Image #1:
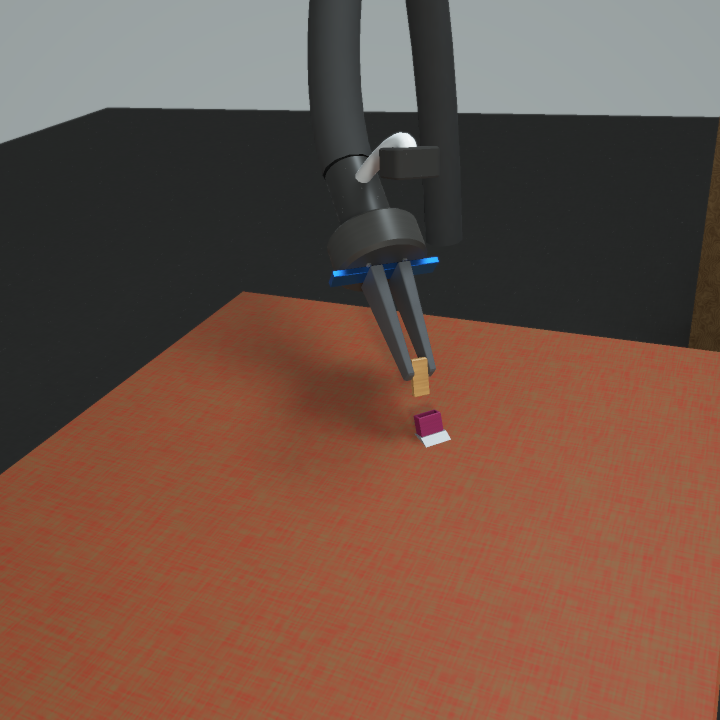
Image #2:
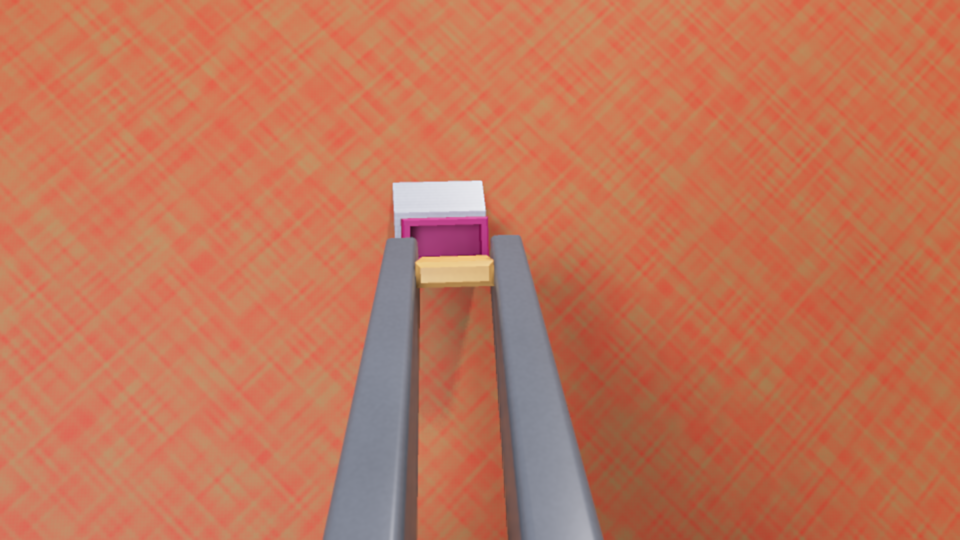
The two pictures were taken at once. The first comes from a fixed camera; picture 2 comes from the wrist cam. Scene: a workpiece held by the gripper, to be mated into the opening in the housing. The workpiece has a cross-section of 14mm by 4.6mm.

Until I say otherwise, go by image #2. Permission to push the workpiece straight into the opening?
No. Tilt the workpiece's rear end 5 degrees to the right, pivoting on its tip. Move the workpiece 5.1 mm toward the top of the picture. Then guide it straight in.
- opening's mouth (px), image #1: (426, 413)
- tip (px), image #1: (420, 395)
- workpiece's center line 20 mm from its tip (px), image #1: (419, 372)
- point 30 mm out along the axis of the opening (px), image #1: (421, 380)
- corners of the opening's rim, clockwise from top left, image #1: (416, 415), (433, 410), (437, 412), (419, 417)
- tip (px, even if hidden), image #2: (454, 266)
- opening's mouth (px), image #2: (446, 240)
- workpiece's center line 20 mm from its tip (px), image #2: (454, 271)
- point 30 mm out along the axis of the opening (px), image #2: (458, 246)
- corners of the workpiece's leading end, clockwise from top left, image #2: (426, 261), (482, 259), (482, 272), (427, 273)
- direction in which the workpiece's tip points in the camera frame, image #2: [-0.03, -0.05, 1.00]
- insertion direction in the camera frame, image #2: [-0.12, -0.07, 0.99]
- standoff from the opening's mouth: 15.2 mm
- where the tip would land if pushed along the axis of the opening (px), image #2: (448, 262)
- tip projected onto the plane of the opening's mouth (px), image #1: (423, 412)
